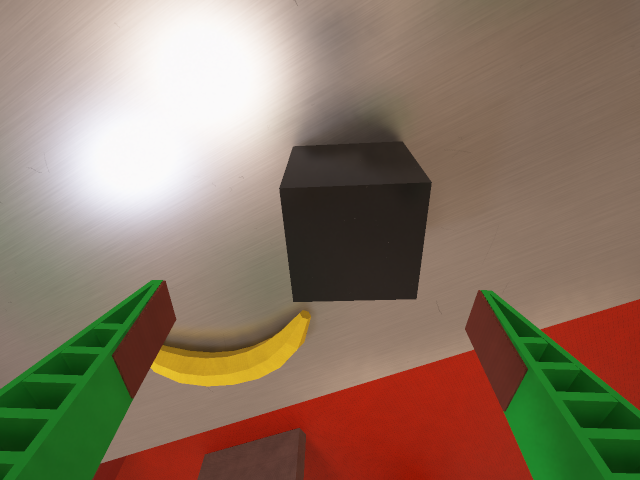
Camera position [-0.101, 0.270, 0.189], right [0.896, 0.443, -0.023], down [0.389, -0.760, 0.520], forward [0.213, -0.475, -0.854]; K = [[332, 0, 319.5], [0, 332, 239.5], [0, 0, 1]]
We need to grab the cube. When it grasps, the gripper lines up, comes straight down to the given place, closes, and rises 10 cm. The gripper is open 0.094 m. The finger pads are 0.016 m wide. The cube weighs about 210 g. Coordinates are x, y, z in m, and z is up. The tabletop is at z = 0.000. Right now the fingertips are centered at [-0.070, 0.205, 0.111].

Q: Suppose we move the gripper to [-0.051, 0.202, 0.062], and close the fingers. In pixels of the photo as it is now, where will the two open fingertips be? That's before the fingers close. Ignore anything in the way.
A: [253, 247] and [459, 254]

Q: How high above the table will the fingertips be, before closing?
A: 0.062 m

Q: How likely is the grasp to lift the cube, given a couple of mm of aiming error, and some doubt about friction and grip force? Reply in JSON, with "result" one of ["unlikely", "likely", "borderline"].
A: {"result": "borderline"}
